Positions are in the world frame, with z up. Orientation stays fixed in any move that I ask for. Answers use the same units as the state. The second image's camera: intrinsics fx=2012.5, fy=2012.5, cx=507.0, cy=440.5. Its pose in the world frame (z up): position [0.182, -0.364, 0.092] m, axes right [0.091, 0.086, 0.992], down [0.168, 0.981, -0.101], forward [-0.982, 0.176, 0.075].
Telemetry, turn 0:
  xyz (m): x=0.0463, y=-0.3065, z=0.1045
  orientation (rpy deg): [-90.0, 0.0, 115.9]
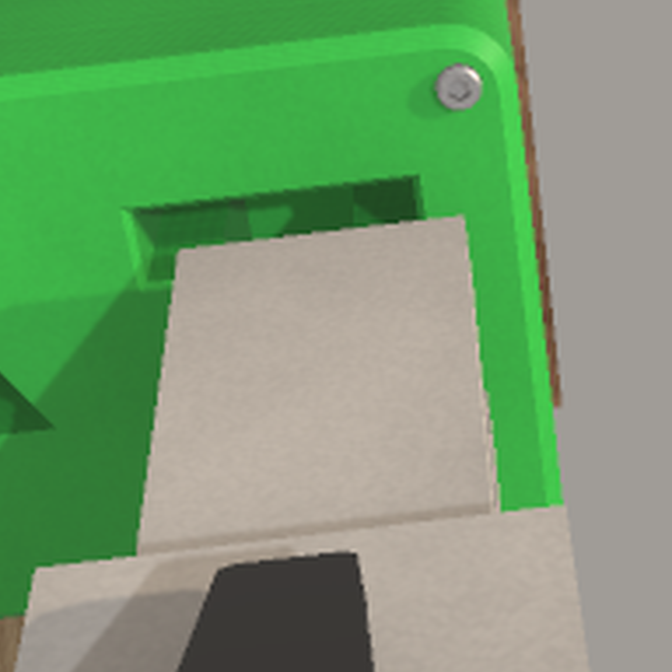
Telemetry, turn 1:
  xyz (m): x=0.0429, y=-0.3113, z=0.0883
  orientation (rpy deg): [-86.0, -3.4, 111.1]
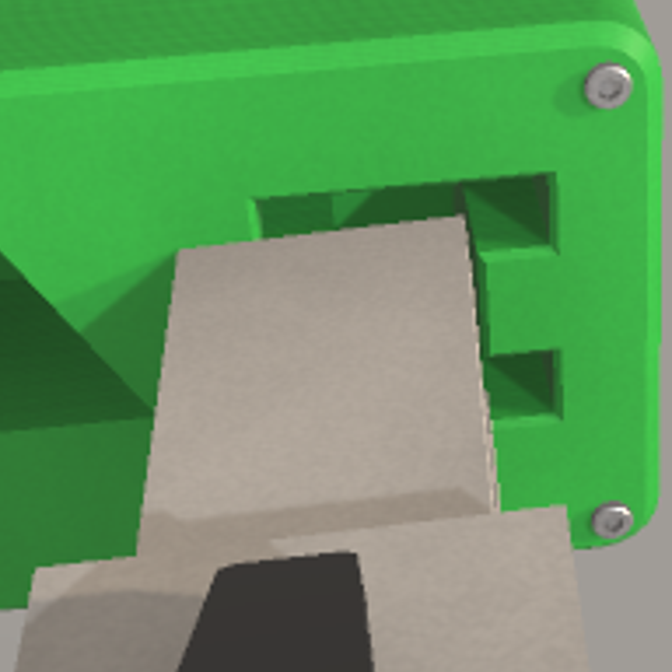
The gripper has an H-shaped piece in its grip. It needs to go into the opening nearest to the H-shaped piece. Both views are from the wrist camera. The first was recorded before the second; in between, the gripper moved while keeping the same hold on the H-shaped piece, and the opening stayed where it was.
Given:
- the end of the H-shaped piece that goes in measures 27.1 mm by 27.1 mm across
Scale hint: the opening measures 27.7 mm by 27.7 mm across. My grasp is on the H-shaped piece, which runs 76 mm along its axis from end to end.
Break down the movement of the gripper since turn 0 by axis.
x=-0.0034, y=-0.0048, z=-0.0162

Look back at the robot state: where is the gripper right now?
x=0.0429, y=-0.3113, z=0.0883
